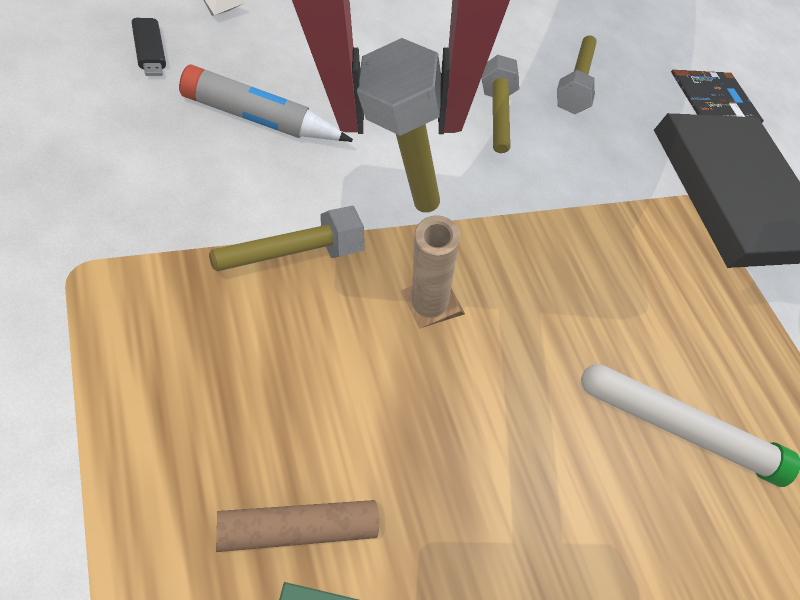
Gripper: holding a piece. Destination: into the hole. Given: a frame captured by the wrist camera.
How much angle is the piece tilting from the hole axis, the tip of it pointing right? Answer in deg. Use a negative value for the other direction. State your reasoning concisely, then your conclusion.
Tip at (427, 203)
50 mm back along its center line: (405, 108)
If it were straight, that would be at (434, 107)
The difference has a component of 28.5 px left
At about 3.54 px/mm, that's 28.5 / 3.54 = 8.1 mm
Its tail end leans asin(8.1 / 50) = 9° that way, so its tip points right
Answer: 9
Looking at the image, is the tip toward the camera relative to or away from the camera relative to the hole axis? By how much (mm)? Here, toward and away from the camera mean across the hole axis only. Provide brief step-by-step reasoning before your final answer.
Tip at (427, 203), hole at (437, 234)
Gap along the axis ≈ 9.0 mm
Pushed straight in, it lands at (426, 216)
Its miss has a component of 16.8 px away from the camera
Scale that way ≈ 2.36 px/mm
Offset = 16.8 / 2.36 = 7.1 mm
Answer: Away, 7.1 mm
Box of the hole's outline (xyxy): [423, 222, 450, 246]
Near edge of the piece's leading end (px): (426, 211)
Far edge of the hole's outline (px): (438, 223)
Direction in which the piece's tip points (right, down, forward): [0.15, 0.41, 0.90]
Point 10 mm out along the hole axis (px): (438, 220)
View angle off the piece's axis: 33°
